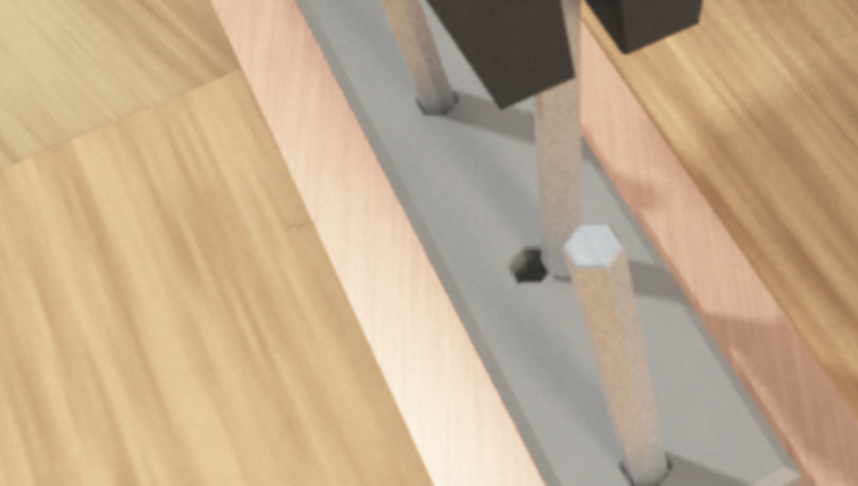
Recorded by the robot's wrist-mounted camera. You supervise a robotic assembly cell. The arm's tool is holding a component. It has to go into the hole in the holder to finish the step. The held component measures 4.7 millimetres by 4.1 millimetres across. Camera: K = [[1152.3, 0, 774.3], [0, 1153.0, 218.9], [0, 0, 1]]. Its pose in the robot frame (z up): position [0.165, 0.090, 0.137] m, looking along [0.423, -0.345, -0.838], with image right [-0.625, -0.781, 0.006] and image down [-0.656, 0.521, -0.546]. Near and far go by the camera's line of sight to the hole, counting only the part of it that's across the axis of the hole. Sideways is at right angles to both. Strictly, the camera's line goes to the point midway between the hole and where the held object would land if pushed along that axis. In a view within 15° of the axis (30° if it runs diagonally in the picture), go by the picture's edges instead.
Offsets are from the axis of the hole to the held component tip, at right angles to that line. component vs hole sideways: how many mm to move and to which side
3.5 mm, left

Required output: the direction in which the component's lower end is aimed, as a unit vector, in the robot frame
[0.03, 0.14, -0.99]

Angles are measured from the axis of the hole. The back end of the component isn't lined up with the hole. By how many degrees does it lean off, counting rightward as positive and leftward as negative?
+8.2°

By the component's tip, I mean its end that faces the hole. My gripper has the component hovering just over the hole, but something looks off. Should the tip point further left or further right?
Further right.

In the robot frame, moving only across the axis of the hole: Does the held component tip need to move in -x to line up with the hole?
No

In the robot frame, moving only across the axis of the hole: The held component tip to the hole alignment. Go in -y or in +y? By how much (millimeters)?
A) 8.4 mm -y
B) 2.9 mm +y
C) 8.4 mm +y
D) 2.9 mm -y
B

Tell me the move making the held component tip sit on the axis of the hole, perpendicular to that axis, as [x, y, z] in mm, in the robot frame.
[2.3, 2.9, 0.0]
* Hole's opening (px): (531, 264)
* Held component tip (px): (561, 262)
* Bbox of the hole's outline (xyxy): [509, 248, 552, 281]
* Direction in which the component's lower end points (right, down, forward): [-0.13, 0.60, 0.79]
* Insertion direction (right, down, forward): [-0.01, 0.55, 0.84]
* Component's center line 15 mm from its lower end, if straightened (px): (540, 192)
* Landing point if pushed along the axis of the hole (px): (561, 264)
